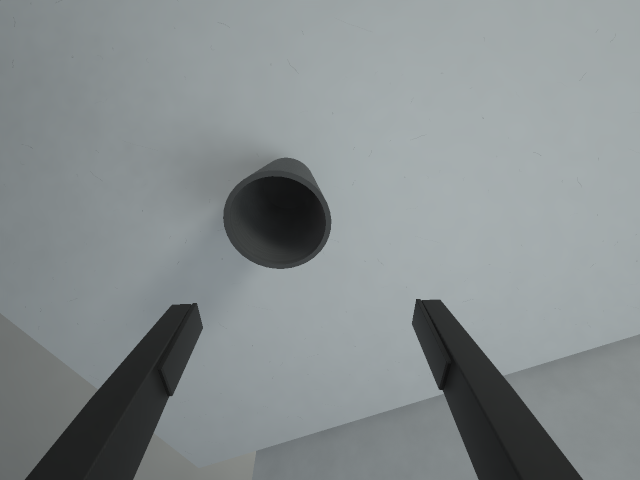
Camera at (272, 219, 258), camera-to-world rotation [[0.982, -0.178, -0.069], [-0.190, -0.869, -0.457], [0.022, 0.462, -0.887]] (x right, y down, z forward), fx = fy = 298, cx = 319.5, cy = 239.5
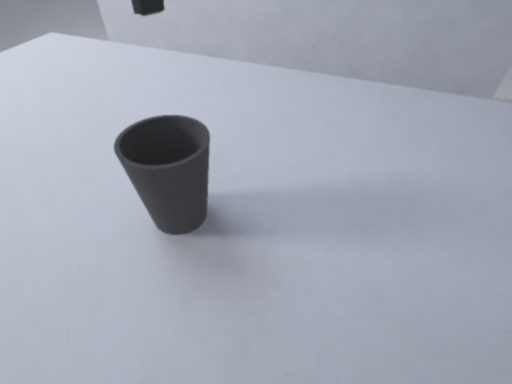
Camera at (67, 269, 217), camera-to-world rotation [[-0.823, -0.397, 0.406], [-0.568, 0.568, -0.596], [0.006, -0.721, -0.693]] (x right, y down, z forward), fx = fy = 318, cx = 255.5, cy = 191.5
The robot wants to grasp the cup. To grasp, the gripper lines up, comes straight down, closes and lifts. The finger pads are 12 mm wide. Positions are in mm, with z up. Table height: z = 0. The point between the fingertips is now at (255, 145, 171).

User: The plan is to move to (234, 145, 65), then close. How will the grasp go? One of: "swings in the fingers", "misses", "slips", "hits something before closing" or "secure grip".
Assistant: secure grip

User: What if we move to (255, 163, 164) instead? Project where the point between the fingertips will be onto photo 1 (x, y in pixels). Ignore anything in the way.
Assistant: (297, 263)

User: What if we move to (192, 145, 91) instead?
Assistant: (210, 243)

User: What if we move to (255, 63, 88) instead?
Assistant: (332, 320)

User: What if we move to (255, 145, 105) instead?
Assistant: (309, 235)
